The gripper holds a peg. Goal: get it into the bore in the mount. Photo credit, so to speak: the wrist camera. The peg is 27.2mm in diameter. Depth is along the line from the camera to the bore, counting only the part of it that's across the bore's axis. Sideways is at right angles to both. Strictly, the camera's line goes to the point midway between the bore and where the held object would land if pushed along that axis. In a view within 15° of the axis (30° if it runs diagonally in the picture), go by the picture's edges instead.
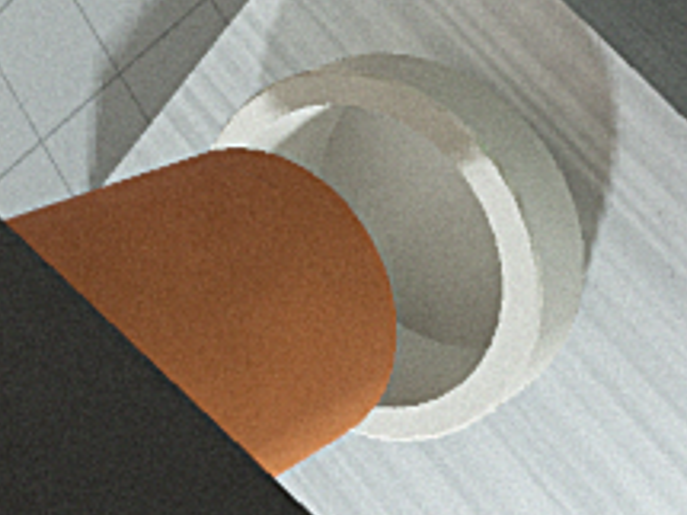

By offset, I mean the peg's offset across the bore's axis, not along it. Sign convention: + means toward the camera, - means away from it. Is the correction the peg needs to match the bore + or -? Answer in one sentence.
The correction is +.

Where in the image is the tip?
(255, 297)

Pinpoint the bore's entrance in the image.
(351, 257)

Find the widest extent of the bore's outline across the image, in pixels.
322 px

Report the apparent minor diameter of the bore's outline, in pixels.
258 px

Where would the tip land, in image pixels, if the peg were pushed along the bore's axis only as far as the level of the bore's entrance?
(337, 256)
